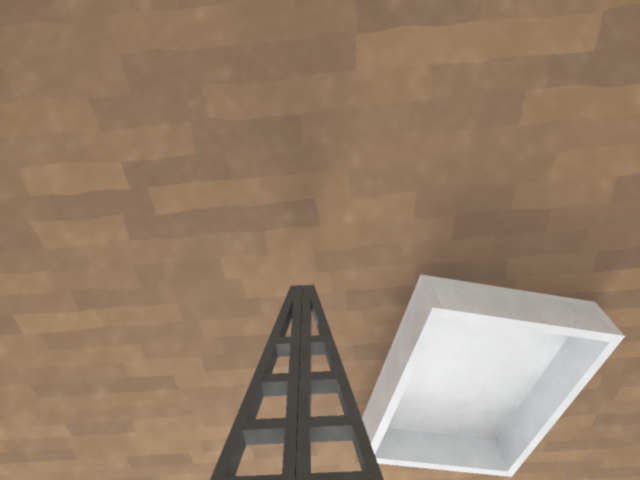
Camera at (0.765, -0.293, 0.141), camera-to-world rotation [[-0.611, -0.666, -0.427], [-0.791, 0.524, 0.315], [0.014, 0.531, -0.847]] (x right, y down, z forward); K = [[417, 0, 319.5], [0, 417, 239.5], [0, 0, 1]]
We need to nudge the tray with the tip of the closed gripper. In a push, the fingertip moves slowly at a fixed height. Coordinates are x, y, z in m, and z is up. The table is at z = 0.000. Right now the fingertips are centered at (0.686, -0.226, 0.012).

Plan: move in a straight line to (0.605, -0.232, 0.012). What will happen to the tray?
It slides, and turns counterclockwise by about 15° (seen from above).

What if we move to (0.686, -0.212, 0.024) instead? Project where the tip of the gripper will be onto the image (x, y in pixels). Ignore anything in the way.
(274, 327)
